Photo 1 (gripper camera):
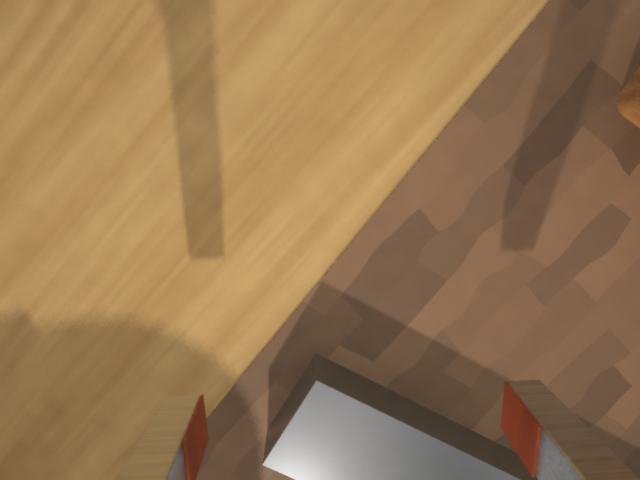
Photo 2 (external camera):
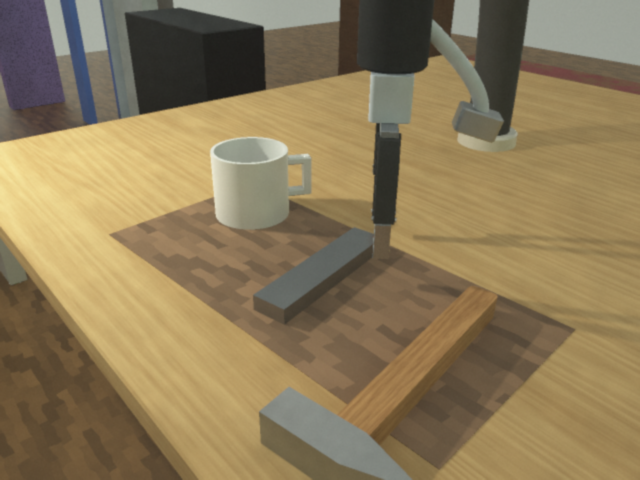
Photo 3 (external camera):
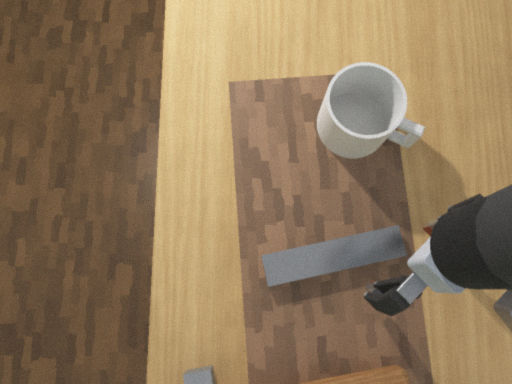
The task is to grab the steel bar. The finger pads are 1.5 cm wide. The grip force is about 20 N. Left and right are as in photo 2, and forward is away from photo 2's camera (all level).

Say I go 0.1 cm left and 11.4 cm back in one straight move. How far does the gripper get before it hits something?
All the way
